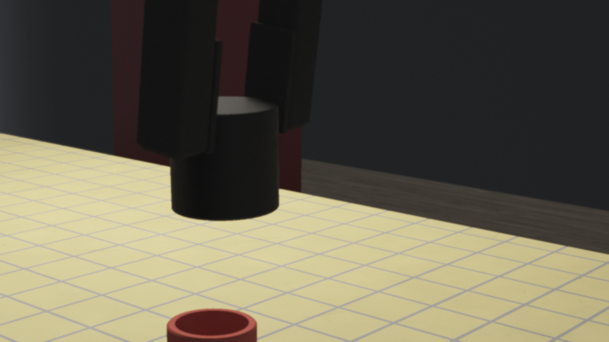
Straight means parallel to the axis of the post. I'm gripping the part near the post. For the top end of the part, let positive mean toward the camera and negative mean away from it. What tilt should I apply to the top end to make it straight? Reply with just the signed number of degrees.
-2
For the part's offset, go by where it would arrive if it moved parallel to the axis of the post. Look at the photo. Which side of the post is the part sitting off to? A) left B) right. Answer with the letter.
B
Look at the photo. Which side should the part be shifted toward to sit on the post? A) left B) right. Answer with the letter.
A
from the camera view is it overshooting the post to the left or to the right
to the right
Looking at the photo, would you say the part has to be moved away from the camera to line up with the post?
Yes
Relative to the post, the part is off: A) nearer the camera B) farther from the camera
A
